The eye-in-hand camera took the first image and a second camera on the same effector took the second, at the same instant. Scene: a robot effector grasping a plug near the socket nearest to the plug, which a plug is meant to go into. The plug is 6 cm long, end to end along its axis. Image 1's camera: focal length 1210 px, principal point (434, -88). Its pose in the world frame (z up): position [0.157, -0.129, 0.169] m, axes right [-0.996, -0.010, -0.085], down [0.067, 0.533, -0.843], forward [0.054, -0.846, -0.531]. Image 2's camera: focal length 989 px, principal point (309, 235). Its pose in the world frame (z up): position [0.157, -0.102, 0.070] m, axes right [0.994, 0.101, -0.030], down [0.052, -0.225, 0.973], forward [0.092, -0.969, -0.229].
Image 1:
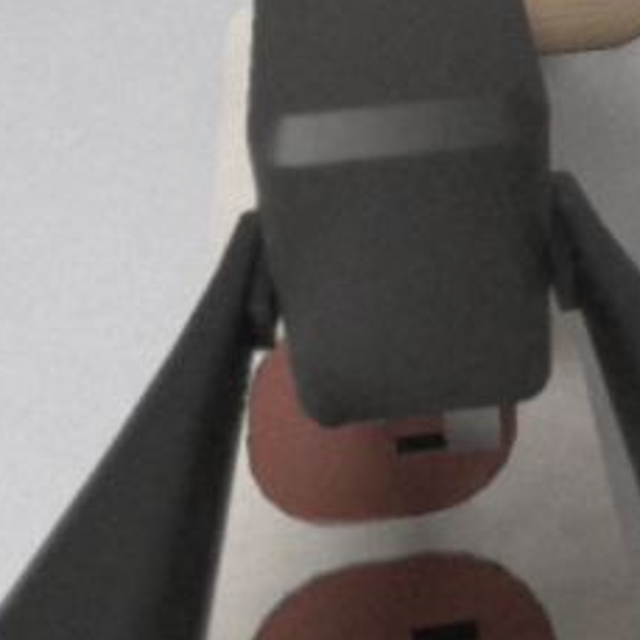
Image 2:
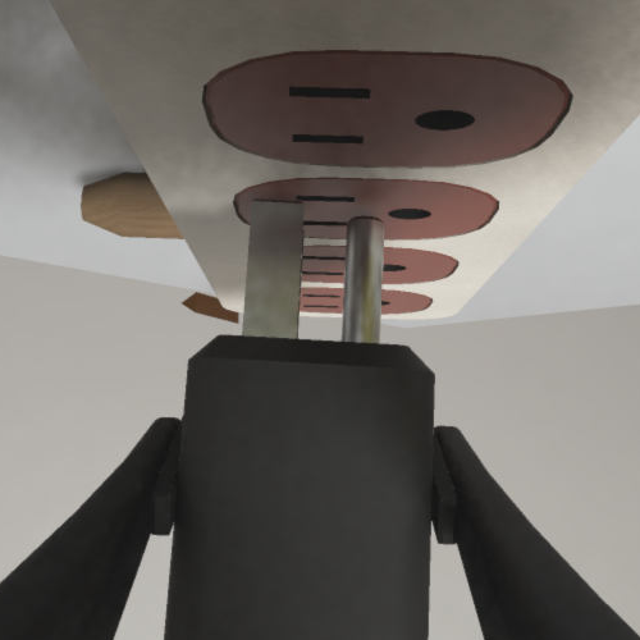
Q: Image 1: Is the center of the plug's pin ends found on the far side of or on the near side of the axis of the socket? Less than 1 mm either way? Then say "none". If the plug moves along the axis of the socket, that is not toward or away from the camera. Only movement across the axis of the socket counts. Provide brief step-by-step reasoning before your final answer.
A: Image 1: tip at (426, 405), socket at (380, 402)
Image 2: tip at (319, 217), socket at (364, 212)
Let g be the gap along the axis, d the offset away from image 1's camera, and s the offset to the right in image 1
s ≈ 5.6 mm
In image 1 it looks -1.5 mm out along the axis: 0.6 g + 0.8 d - 0.02 s = -1.5
In image 2 it looks 0.7 mm out along the axis: 0.97 g + 0.25 d = 0.7
Solving: g = 1.4 mm, d = -2.8 mm
So: near side
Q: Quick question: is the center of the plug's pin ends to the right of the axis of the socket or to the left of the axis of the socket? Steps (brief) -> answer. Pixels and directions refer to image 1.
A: Tip at (426, 405), socket at (380, 402)
Gap along the axis ≈ 1.4 mm
Pushed straight in, it lands at (427, 412)
Its miss has a component of 44.9 px right
Scale that way ≈ 8.04 px/mm
Offset = 44.9 / 8.04 = 5.6 mm
So: right
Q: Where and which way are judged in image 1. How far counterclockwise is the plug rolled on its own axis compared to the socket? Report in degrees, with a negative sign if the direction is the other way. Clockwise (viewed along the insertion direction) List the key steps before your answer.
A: Across its tip, its midline runs from (360, 412) to (492, 397)
Matched to the socket, that would run from (360, 413) to (492, 397)
So it's rolled about 0°
So: 0
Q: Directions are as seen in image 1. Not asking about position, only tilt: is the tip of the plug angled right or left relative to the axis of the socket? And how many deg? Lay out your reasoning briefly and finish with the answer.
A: Tip at (426, 405)
50 mm back along its center line: (396, 100)
If it were straight, that would be at (383, 94)
The difference has a component of 12.5 px right
At about 9.87 px/mm, that's 12.5 / 9.87 = 1.3 mm
Its back end leans asin(1.3 / 50) = 1° that way, so its tip points left
So: 1 degree left
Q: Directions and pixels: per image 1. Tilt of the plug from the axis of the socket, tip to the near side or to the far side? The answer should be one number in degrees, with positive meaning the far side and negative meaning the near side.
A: +1
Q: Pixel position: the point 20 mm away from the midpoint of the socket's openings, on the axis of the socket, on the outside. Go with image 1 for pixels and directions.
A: (362, 294)
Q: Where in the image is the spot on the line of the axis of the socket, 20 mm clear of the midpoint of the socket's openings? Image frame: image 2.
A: (361, 367)
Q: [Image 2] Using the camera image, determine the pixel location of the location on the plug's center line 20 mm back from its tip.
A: (311, 374)
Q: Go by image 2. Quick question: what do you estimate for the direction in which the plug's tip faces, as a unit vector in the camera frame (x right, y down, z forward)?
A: [0.06, -0.97, 0.25]
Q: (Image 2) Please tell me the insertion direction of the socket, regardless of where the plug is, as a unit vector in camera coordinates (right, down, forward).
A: [0.03, -0.97, 0.23]
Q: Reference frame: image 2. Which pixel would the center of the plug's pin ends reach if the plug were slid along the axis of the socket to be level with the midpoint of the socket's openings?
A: (320, 207)
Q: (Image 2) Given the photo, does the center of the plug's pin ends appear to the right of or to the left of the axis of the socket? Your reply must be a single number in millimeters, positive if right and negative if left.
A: -5.7
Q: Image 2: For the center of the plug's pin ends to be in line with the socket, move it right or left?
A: right
